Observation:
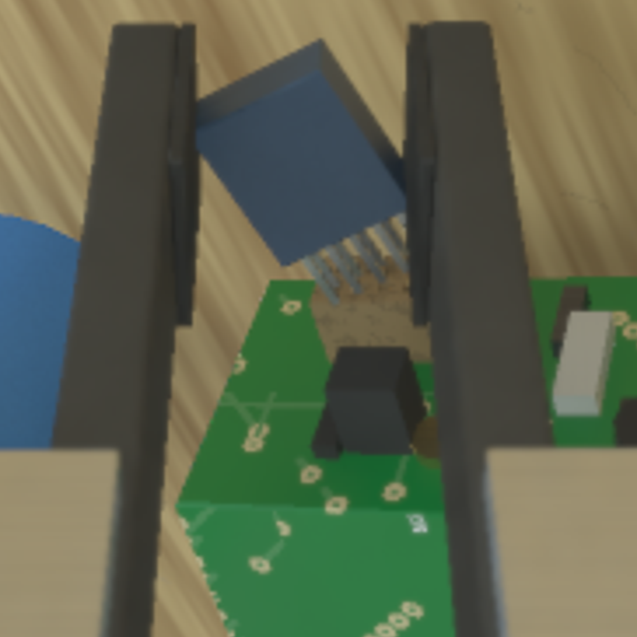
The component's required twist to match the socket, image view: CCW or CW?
CW
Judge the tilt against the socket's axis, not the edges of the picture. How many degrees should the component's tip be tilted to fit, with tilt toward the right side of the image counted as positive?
-15°
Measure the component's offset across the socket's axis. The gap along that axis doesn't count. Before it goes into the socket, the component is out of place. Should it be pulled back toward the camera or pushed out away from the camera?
Pushed out
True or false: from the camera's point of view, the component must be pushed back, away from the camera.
True
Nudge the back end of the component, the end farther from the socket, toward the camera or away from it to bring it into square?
Toward the camera
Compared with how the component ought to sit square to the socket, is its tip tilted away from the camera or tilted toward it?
Toward it
